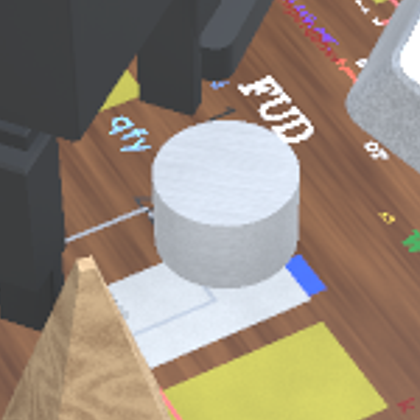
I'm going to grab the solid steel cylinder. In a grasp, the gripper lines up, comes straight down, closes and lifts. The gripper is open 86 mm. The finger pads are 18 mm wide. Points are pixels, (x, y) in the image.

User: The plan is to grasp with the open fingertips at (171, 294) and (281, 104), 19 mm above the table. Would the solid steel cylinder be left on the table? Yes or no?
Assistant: No
